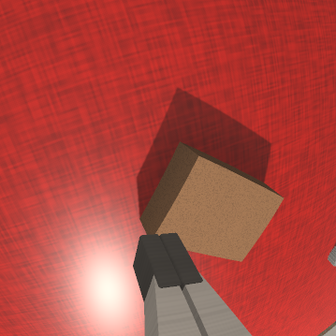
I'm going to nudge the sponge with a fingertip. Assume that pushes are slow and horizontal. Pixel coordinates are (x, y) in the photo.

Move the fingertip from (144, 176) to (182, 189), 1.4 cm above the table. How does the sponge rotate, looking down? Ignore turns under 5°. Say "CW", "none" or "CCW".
none
